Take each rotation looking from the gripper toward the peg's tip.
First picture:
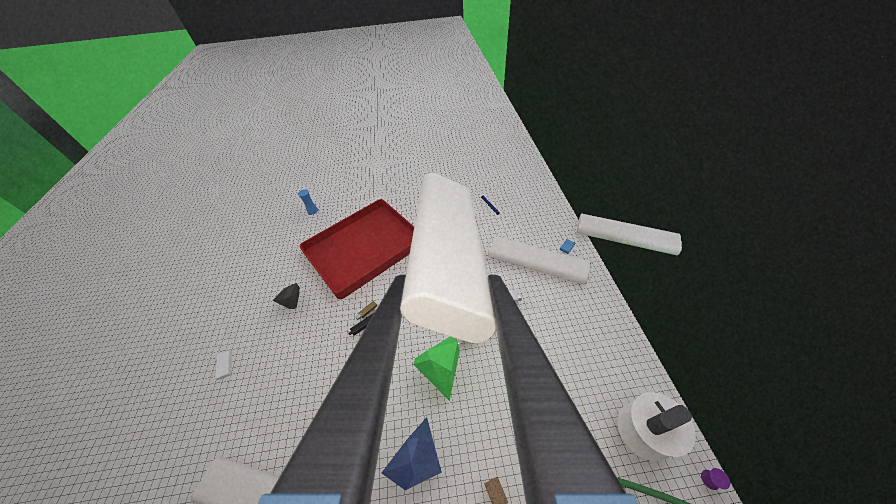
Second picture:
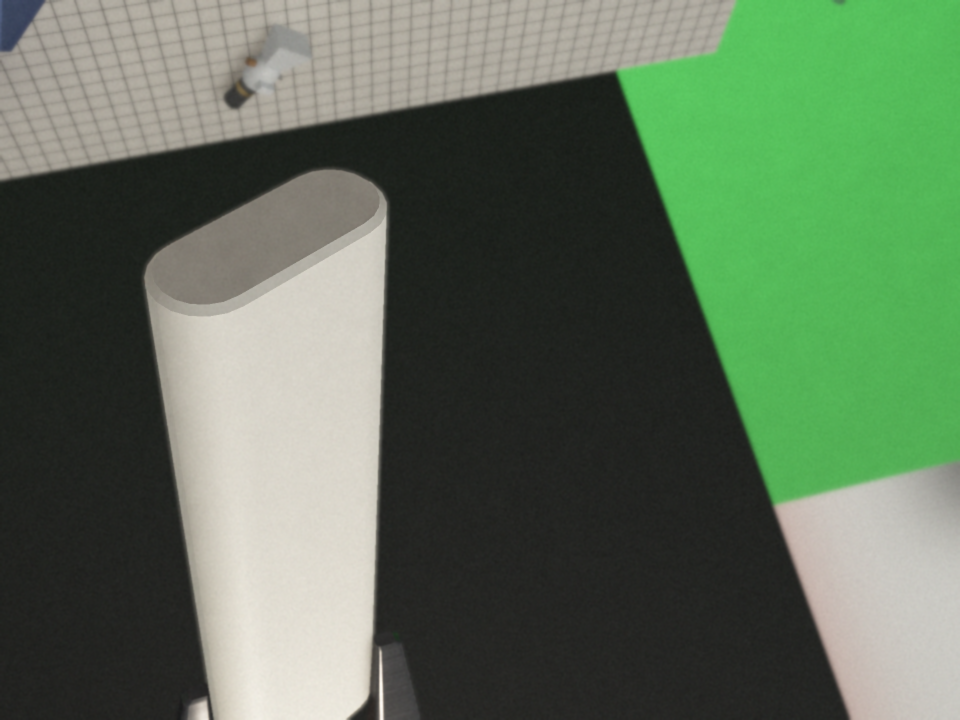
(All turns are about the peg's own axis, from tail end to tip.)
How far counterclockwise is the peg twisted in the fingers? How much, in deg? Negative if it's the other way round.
-25
